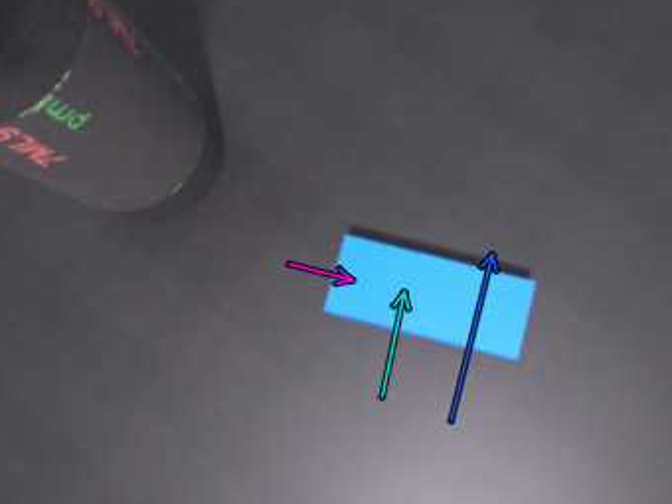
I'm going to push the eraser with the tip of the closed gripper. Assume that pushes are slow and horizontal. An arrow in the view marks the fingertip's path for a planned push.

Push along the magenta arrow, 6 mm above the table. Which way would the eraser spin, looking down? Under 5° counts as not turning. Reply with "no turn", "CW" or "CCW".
no turn

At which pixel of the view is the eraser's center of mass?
(430, 298)

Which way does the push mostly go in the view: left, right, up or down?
right

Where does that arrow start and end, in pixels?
From (288, 263) to (352, 279)
